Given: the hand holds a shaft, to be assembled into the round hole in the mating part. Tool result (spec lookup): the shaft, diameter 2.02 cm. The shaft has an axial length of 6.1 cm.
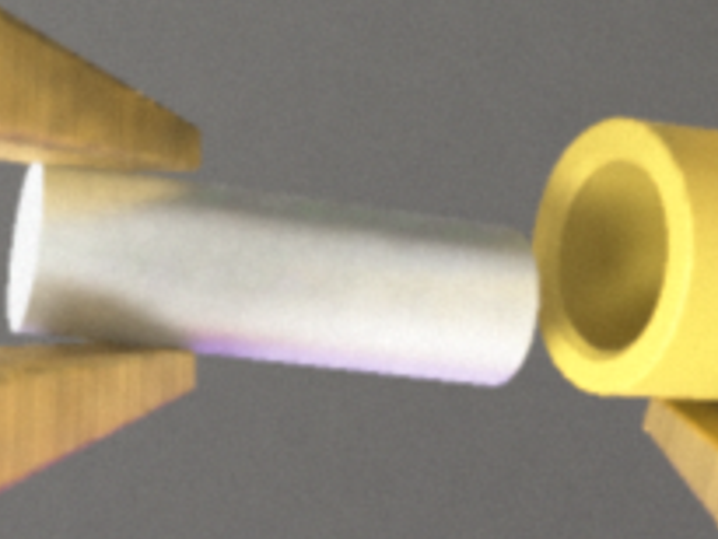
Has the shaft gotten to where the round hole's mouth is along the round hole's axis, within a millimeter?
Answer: no
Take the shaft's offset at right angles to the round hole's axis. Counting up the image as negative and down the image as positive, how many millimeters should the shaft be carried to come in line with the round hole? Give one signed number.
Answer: -7.5 mm
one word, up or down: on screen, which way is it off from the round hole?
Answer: down
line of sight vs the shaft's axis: 64 deg
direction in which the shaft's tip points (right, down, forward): [0.95, 0.13, 0.29]
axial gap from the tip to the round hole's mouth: 9.8 mm
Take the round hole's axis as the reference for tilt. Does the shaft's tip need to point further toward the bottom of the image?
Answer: No
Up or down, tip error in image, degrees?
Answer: Down 3°
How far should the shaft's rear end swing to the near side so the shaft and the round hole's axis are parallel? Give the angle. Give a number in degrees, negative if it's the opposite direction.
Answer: 4
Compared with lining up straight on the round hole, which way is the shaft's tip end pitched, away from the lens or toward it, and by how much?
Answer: Toward the lens, 4°
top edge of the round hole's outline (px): (609, 158)
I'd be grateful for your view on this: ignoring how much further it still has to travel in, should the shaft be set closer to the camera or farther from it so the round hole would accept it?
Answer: closer
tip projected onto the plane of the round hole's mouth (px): (565, 310)
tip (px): (500, 305)
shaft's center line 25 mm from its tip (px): (316, 282)
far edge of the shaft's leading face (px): (466, 302)
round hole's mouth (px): (602, 254)
